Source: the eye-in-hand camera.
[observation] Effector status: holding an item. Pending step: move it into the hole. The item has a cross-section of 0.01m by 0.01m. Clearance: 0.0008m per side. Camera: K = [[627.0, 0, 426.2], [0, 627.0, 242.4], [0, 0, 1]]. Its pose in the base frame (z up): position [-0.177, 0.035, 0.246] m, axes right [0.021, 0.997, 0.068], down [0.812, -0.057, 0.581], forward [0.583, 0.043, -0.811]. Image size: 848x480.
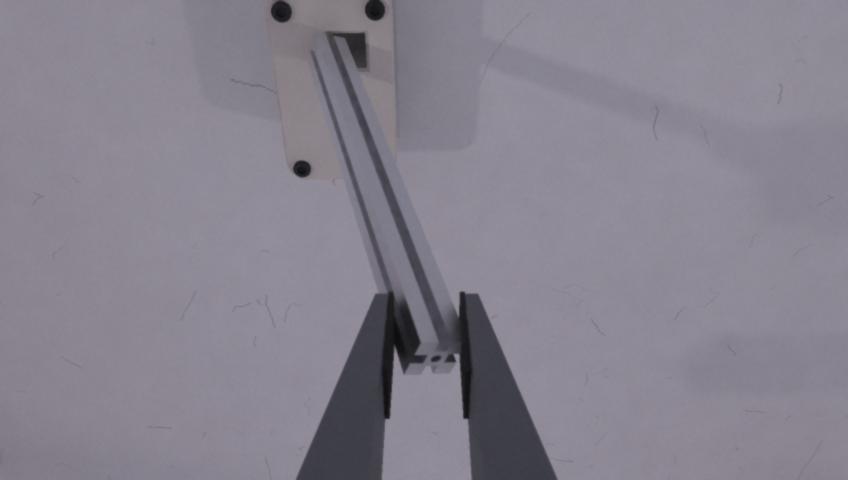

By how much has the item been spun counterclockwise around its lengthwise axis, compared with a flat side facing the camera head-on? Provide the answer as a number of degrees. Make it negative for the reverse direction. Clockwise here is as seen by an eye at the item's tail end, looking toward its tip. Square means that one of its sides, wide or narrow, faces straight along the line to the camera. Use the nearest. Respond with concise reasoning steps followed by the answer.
Across its tip, its midline runs from (310, 46) to (340, 52)
Square to the camera, that would run from (311, 54) to (340, 44)
So it's rolled about 32° clockwise
=> -32
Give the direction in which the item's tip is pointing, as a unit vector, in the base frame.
[-0.18, -0.21, -0.96]
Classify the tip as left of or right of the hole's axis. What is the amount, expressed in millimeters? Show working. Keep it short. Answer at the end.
Tip at (325, 49), hole at (348, 51)
Gap along the axis ≈ 1.9 mm
Pushed straight in, it lands at (326, 47)
Its miss has a component of 22.4 px left
Scale that way ≈ 3.14 px/mm
Offset = 22.4 / 3.14 = 7.1 mm
=> Left, 7.1 mm
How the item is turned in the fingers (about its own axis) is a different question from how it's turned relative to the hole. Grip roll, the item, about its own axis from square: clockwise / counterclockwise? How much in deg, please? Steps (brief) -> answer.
Across its tip, its midline runs from (310, 46) to (340, 52)
Square in the fingers, that would run from (310, 51) to (341, 47)
So it's rolled about 20° clockwise
=> Clockwise, 20°
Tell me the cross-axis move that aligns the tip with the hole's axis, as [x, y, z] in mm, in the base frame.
[1.8, 6.9, 0.0]
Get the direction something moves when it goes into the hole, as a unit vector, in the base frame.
[0.00, 0.00, -1.00]
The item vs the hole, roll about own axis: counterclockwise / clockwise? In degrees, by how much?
Clockwise, 19°
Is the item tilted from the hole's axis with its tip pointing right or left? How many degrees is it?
Left, 14°
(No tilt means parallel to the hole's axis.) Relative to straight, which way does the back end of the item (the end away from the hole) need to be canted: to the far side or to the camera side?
Camera side
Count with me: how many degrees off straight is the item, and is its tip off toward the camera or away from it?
7 degrees, toward the camera.
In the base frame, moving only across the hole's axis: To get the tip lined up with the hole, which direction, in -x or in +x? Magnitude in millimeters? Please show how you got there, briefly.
Move right ≈ 7.1 mm, along [0.24, 0.97, 0.00]
Move away from the camera ≈ 0.1 mm, along [0.97, -0.24, 0.00]
x: 7.1 × 0.24 + 0.1 × 0.97 = 1.8 mm
=> +x, 1.8 mm
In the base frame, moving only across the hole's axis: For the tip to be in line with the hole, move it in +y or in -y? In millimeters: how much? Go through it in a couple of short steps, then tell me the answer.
Move right ≈ 7.1 mm, along [0.24, 0.97, 0.00]
Move away from the camera ≈ 0.1 mm, along [0.97, -0.24, 0.00]
y: 7.1 × 0.97 + 0.1 × -0.24 = 6.9 mm
=> +y, 6.9 mm
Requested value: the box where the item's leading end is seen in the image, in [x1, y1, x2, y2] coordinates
[307, 31, 344, 66]
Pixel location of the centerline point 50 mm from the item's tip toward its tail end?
(358, 139)
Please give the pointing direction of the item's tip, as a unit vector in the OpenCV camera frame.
[-0.28, -0.69, 0.67]
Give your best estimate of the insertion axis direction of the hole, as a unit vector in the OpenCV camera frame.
[-0.07, -0.58, 0.81]
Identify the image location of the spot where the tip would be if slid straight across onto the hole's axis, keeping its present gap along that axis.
(348, 53)
